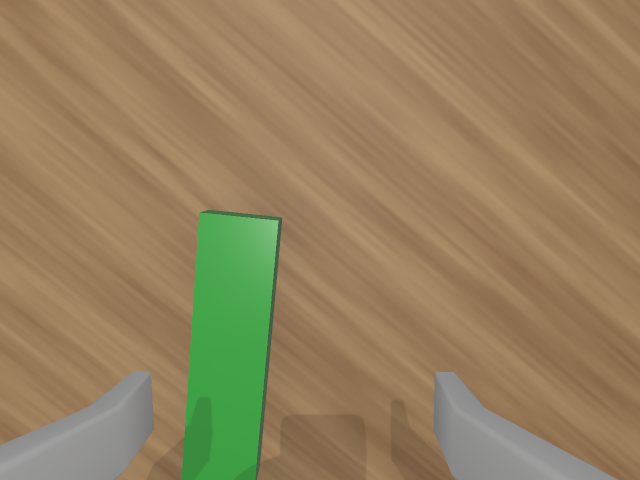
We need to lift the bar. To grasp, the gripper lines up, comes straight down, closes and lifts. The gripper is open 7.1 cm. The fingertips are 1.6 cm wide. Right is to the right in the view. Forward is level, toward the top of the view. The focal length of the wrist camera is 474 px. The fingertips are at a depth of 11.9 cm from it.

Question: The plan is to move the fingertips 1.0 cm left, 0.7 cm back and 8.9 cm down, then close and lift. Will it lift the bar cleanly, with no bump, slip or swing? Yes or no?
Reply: No

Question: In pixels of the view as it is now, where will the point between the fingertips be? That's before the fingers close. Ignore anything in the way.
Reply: [285, 321]
